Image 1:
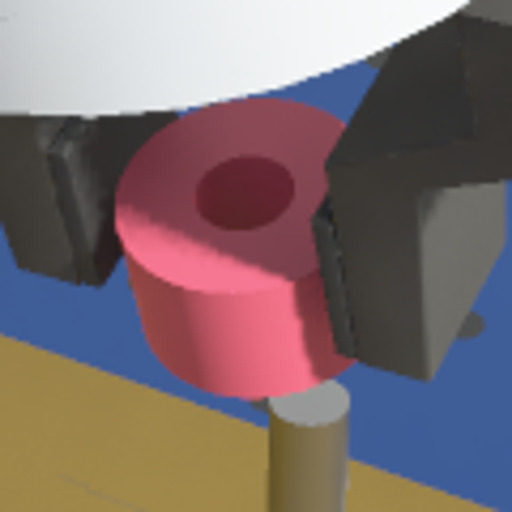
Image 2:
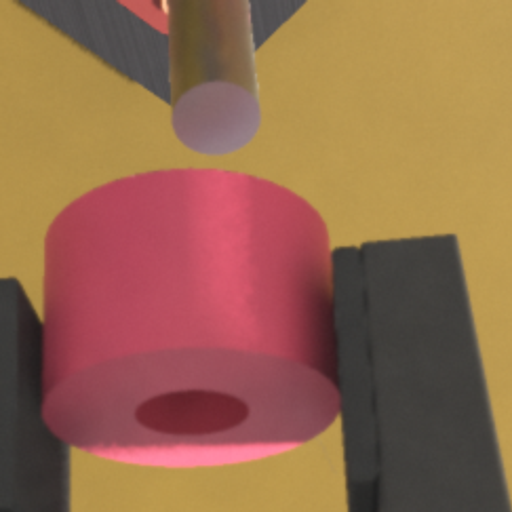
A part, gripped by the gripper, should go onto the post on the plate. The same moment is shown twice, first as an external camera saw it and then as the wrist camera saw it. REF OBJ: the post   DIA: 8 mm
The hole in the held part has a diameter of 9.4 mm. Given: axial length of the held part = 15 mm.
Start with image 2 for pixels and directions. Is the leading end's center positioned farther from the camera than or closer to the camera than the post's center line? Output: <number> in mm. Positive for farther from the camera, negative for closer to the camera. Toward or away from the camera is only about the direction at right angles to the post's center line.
3
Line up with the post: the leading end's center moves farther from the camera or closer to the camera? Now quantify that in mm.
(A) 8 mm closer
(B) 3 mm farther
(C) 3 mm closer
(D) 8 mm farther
C
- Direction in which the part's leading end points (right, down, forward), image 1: [0.11, 0.68, 0.73]
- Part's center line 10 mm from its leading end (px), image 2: (190, 354)
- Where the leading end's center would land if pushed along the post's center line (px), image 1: (265, 406)
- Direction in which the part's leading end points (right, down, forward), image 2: [-0.03, -0.95, 0.32]
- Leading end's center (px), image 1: (267, 300)
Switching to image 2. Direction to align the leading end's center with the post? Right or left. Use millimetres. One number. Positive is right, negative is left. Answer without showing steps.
3
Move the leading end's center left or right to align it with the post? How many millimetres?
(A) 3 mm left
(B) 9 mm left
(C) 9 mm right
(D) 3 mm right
D
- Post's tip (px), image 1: (309, 400)
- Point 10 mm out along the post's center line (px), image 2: (221, 195)
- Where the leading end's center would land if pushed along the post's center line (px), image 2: (182, 149)
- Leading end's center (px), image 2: (186, 248)
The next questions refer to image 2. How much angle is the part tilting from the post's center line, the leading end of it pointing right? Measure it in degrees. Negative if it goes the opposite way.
1
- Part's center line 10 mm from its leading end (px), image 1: (252, 231)
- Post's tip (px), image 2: (216, 119)
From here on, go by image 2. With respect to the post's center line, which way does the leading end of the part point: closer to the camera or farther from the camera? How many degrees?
15° closer
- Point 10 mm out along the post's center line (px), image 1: (312, 318)
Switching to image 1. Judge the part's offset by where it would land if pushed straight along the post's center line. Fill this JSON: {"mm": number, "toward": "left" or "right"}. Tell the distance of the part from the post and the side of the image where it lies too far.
{"mm": 4, "toward": "left"}
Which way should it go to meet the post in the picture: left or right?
Right
